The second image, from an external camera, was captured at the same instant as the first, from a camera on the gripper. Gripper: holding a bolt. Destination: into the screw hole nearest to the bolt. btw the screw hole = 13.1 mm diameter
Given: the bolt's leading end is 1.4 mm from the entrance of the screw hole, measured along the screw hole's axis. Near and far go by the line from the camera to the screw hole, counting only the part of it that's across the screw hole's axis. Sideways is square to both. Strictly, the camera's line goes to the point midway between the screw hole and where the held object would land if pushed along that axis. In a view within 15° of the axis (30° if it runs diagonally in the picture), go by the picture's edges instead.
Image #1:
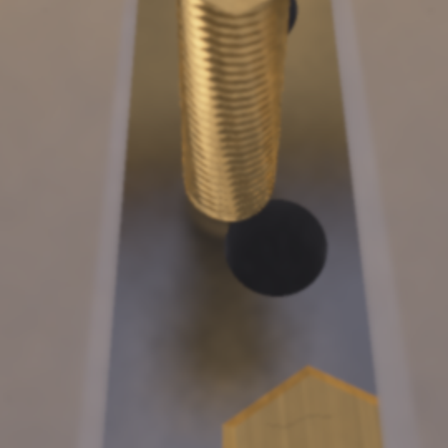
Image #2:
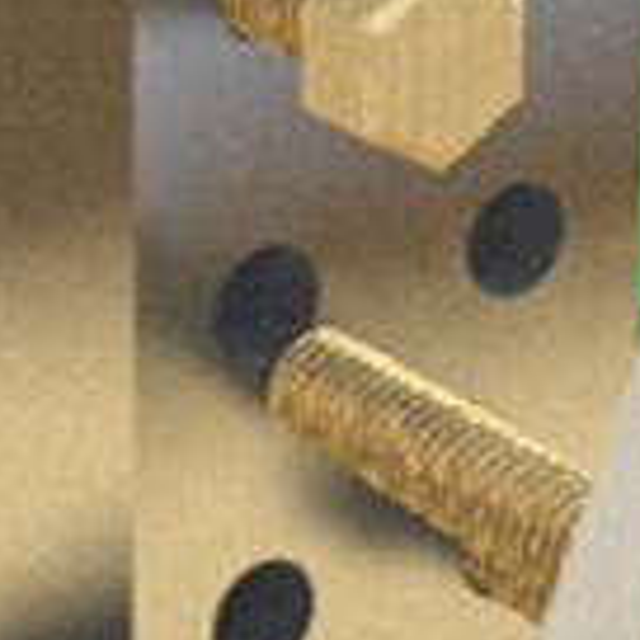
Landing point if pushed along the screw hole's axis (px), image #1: (229, 184)
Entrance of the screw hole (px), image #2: (266, 305)
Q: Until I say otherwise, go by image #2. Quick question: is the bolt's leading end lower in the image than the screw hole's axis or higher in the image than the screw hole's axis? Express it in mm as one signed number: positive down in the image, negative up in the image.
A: 4.0
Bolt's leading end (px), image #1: (229, 179)
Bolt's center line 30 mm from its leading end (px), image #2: (498, 494)
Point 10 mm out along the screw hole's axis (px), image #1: (278, 216)
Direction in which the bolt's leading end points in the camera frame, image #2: [-0.51, -0.21, 0.83]
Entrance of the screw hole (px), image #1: (276, 247)
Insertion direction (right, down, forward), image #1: [0.00, 0.54, 0.84]
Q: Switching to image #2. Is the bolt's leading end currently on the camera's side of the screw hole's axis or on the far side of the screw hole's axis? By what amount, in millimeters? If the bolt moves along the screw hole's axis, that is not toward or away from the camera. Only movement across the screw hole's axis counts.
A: Far side, 9.5 mm
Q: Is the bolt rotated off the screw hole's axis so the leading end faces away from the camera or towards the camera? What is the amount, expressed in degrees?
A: 0.0°
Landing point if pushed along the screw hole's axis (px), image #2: (307, 376)
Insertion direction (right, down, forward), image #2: [-0.51, -0.21, 0.83]
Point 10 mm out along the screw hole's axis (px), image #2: (325, 340)
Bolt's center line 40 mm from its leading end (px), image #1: (232, 29)
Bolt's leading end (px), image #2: (315, 381)
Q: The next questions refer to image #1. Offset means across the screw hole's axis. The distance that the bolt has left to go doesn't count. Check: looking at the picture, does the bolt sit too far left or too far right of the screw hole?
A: Too far left
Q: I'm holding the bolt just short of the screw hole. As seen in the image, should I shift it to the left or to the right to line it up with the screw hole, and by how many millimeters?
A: To the right, 6.3 mm
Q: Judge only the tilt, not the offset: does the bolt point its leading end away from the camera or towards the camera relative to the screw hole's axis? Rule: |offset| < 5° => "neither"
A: neither
